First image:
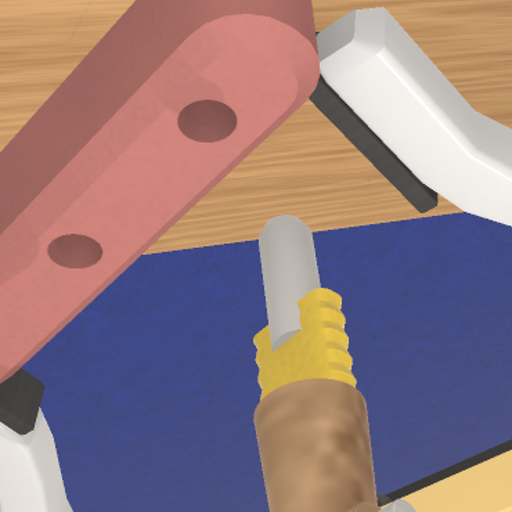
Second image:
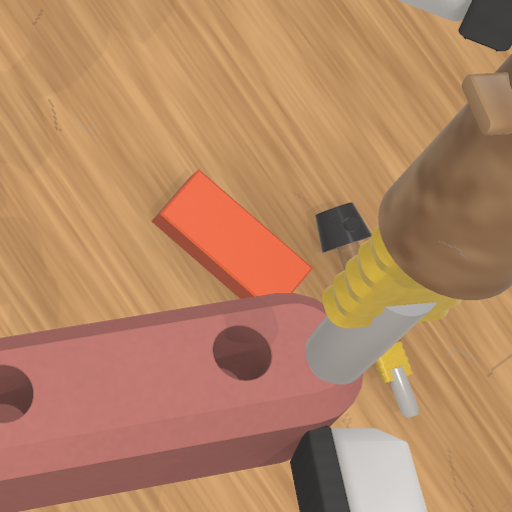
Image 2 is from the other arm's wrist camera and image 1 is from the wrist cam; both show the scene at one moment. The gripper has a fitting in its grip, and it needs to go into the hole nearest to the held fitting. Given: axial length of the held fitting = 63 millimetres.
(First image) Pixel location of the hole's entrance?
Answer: [207, 122]
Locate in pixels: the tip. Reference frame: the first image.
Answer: [283, 228]
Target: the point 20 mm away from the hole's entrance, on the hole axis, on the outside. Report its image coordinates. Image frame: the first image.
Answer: [214, 283]
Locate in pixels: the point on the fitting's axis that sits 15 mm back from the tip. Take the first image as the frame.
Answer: [302, 355]
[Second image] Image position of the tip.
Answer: [329, 361]
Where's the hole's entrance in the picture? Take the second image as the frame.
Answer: [242, 352]
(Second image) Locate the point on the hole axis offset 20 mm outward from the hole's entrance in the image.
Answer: [302, 254]
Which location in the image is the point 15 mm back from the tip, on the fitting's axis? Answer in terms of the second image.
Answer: [408, 277]
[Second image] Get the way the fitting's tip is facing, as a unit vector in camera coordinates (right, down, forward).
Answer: [-0.09, 0.49, 0.87]
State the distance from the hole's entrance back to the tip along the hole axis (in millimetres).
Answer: 12.2
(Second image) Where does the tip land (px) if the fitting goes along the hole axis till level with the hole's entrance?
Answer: [288, 410]
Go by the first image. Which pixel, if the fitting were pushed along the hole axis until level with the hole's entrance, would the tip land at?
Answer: [275, 135]
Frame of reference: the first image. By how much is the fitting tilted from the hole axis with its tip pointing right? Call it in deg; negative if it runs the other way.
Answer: -2
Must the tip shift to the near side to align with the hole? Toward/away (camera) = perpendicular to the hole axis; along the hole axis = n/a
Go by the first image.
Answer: yes
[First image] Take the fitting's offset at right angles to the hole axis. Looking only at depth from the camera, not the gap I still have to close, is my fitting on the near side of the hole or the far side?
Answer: It's on the far side.
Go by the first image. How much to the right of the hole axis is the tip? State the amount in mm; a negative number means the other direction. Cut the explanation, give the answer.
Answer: 6.5
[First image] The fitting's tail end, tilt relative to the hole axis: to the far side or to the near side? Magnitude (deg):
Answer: 2° to the near side
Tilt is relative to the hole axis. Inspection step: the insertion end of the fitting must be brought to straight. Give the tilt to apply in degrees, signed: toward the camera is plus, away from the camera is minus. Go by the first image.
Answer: 2°
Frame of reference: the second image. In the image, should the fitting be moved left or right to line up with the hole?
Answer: Left
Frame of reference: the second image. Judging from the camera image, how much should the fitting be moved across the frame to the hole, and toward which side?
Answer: 3.7 mm toward the left
